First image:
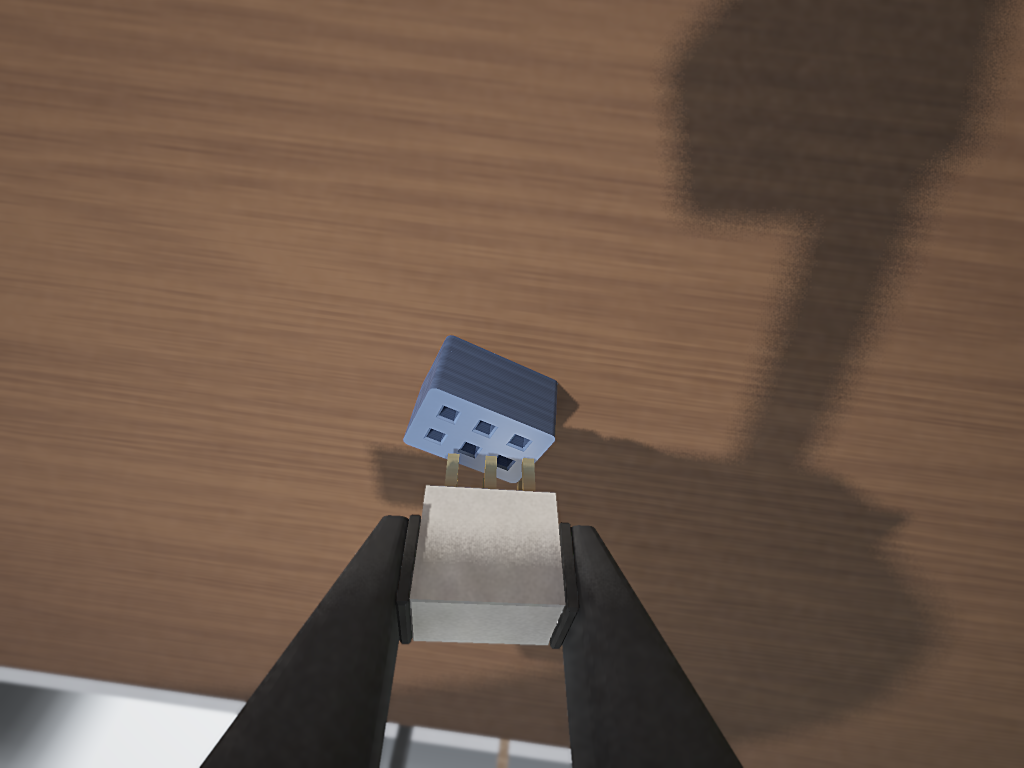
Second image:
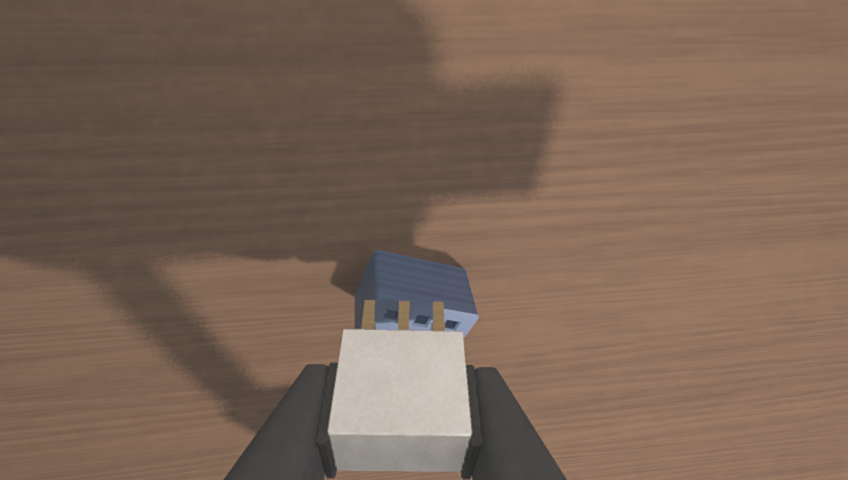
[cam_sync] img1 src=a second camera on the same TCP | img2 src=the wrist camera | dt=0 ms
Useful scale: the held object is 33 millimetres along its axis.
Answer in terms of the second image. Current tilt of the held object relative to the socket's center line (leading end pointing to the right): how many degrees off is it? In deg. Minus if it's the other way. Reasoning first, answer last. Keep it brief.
Leading end at (403, 314)
30 mm back along its center line: (400, 440)
If it were straight, that would be at (417, 437)
The difference has a component of 17.5 px to the left
At about 5.26 px/mm, that's 17.5 / 5.26 = 3.3 mm
Its rear end leans asin(3.3 / 30) = 6° that way, so its leading end points to the right
So: 6
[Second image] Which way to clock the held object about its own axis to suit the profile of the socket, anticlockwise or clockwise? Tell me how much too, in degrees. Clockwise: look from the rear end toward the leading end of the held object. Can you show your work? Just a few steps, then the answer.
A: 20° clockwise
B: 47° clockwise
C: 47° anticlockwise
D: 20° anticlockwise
Across its leading end, its midline runs from (365, 313) to (441, 315)
Matched to the socket, that would run from (367, 305) to (438, 323)
So it's rolled about 20° anticlockwise
So: A
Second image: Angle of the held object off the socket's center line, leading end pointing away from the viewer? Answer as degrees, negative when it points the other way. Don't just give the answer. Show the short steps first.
If it were straight, the held object would be seen about 51° from end-on
It's seen about 52° from end-on
Its rear end leans 52 - 51 = 1° away from the viewer, so its leading end points toward the viewer
So: -1
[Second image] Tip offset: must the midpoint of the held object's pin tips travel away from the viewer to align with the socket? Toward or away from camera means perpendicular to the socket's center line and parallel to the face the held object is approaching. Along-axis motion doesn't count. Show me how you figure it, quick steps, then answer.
The second image: leading end at (403, 314), socket at (416, 330)
The first image: leading end at (489, 470), socket at (477, 440)
Let g be the gap along the axis, d the offset away from the second image's camera, and s the offset to the right in the second image
s ≈ -2.6 mm
In the second image it looks -4.2 mm out along the axis: 0.8 g + 0.6 d + 0.01 s = -4.2
In the first image it looks 6.1 mm out along the axis: 0.78 g - 0.62 d + 0.11 s = 6.1
Solving: g = 1.3 mm, d = -8.7 mm
So: Yes
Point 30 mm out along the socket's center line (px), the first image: (449, 578)
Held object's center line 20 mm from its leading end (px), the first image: (486, 556)
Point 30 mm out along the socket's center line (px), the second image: (431, 448)
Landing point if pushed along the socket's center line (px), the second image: (403, 310)
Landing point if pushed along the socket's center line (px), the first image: (490, 466)
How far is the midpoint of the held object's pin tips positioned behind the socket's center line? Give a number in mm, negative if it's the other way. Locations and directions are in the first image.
8.2
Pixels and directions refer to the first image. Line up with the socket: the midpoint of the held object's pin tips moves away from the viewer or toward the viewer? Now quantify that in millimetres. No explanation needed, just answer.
8.2 mm toward
